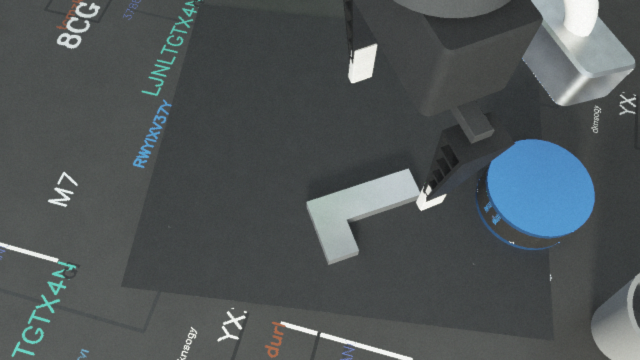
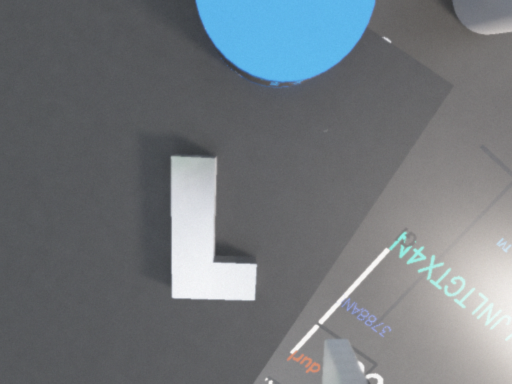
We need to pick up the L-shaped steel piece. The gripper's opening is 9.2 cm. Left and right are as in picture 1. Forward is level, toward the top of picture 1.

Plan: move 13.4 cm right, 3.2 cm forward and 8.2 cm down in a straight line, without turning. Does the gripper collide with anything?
No
